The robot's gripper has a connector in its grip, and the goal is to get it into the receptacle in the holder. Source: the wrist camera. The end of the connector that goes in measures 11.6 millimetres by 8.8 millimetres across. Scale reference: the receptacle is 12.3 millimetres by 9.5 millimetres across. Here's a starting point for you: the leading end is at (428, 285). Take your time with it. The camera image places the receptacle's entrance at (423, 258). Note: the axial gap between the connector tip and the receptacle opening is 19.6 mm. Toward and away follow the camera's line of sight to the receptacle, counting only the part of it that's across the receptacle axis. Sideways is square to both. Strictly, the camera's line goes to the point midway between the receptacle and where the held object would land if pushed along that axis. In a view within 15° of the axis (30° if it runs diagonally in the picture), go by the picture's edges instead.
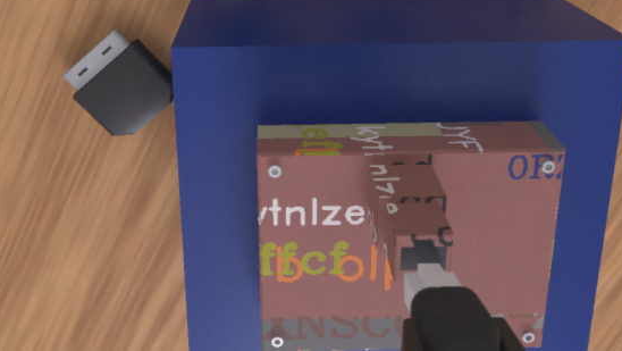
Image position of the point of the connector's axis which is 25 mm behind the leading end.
(457, 340)
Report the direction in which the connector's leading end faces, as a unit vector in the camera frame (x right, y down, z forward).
[-0.01, -0.10, 1.00]
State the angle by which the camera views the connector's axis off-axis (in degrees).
28°
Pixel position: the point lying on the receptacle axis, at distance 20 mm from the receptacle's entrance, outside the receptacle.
(441, 308)
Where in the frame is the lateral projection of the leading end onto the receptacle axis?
(441, 307)
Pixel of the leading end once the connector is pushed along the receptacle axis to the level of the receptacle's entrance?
(411, 238)
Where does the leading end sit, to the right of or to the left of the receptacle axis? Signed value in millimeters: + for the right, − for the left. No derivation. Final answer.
-1.2
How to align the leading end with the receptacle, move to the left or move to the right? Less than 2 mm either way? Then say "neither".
neither
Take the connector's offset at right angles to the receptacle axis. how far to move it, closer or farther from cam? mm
farther, 7.0 mm
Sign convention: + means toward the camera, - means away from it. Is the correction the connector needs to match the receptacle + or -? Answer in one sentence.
The correction is -.
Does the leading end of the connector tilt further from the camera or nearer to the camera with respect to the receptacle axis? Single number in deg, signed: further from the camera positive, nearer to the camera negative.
11
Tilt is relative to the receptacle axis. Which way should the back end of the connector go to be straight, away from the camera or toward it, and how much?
Away from the camera, 11 degrees.
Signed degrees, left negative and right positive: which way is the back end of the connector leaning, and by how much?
+4°
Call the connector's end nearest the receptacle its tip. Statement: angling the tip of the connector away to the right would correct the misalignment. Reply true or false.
true
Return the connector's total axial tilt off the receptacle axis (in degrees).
12°
